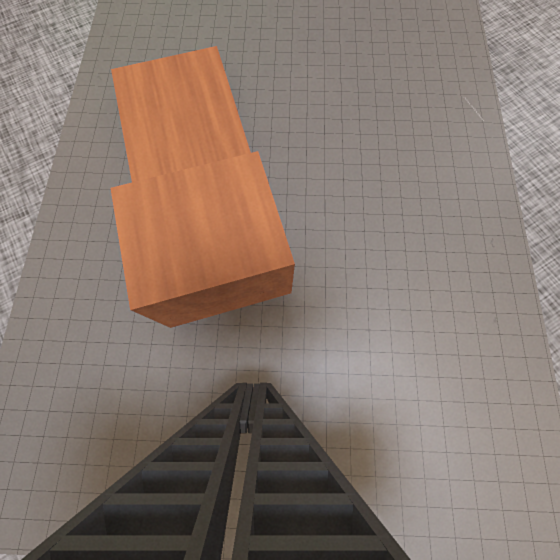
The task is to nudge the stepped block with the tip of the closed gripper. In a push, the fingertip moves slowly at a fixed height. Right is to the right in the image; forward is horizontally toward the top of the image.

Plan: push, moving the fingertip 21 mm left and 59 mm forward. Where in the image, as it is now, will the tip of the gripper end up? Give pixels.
(206, 236)

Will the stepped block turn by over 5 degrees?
No

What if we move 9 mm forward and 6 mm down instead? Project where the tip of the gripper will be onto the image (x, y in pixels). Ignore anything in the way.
(255, 363)

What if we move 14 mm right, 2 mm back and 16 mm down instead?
(290, 392)
